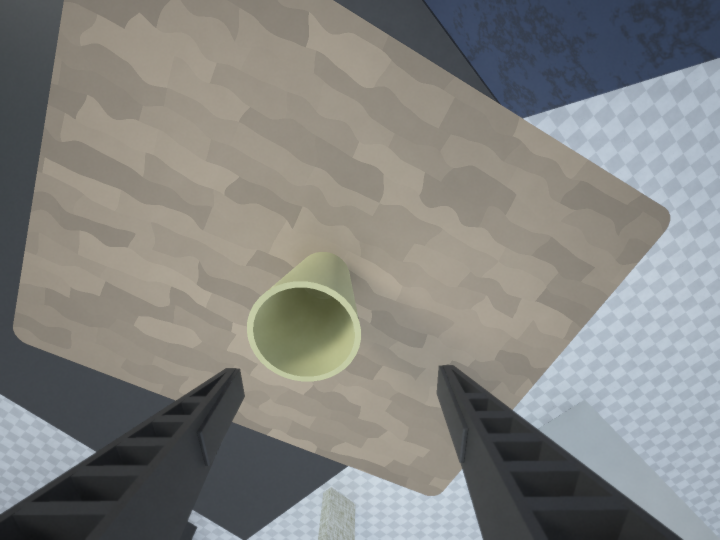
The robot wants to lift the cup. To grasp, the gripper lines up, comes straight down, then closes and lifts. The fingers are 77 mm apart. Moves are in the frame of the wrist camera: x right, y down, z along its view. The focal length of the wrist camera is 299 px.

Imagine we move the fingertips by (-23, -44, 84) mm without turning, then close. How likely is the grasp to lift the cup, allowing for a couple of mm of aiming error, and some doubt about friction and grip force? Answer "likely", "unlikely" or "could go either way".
likely
